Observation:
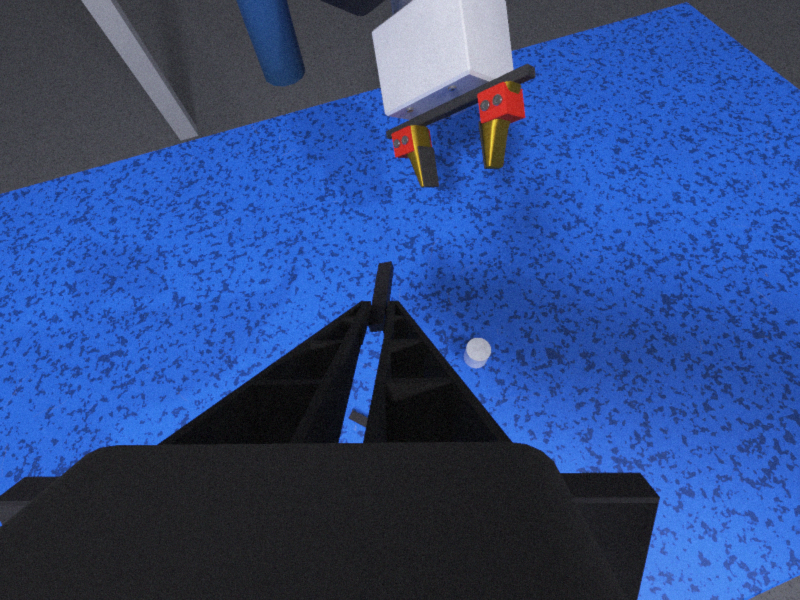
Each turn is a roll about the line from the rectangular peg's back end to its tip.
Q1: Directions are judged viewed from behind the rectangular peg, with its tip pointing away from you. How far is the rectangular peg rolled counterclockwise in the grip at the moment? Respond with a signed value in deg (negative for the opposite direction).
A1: 13
